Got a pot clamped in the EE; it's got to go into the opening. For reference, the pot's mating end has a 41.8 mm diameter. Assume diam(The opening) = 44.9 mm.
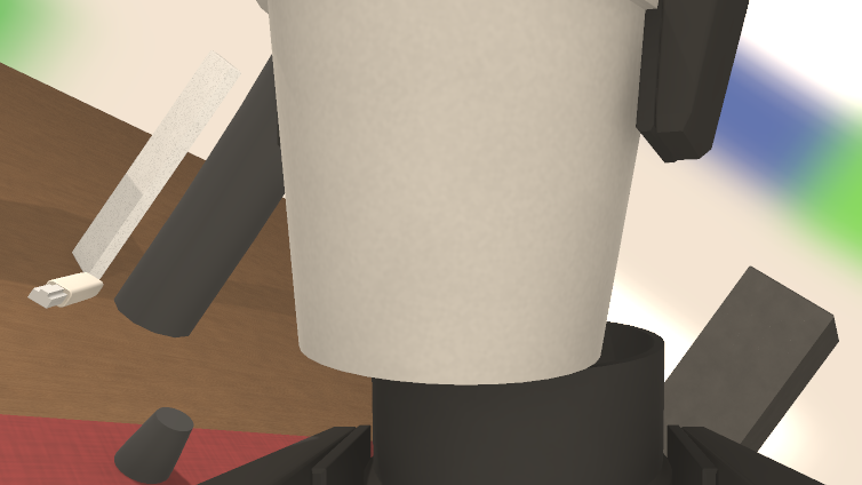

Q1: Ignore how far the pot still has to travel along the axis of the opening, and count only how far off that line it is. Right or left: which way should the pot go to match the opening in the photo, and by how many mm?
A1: Right, 9.9 mm
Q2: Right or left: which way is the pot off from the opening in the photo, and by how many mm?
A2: Left, 9.9 mm
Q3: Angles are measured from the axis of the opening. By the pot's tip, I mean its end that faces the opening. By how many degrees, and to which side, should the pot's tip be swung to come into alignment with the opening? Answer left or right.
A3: 3 degrees, right
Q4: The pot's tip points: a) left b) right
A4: a
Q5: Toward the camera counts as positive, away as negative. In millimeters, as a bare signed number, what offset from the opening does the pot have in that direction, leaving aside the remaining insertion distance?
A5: 14.1
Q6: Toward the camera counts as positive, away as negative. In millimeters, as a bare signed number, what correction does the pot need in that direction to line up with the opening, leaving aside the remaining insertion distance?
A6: -14.1
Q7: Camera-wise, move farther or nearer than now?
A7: Farther
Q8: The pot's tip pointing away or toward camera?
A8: away
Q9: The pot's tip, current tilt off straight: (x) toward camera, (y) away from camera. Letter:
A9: y
